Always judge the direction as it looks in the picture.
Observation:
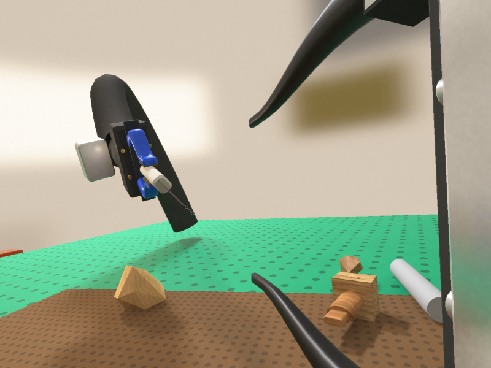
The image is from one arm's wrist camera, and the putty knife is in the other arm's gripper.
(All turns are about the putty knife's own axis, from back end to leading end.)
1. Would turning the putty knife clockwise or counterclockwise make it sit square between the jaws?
Clockwise

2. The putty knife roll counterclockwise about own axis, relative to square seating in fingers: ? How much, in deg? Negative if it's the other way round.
32
